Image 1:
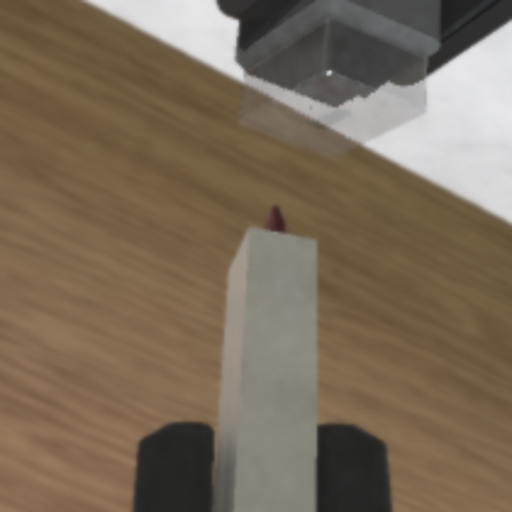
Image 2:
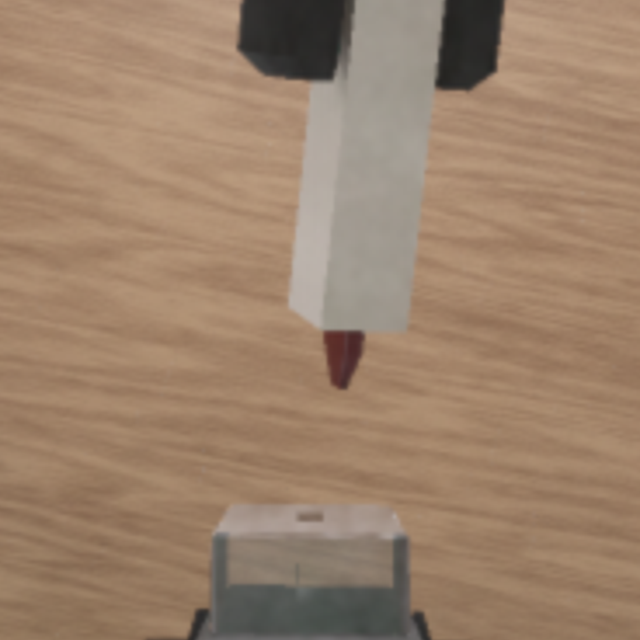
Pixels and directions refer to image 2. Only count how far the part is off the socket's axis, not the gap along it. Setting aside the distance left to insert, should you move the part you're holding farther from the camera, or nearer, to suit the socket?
Nearer
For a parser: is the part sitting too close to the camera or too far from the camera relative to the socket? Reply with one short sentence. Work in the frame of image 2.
It is too far from the camera.
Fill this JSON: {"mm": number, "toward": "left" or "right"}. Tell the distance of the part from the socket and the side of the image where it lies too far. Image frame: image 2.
{"mm": 2, "toward": "right"}
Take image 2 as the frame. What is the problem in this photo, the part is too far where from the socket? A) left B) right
B
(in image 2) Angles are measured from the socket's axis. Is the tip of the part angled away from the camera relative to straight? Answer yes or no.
yes
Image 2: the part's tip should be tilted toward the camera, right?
yes
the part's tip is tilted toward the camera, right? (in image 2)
no
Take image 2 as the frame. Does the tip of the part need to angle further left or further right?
Further right
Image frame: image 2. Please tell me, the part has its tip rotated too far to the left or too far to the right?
Too far to the left.
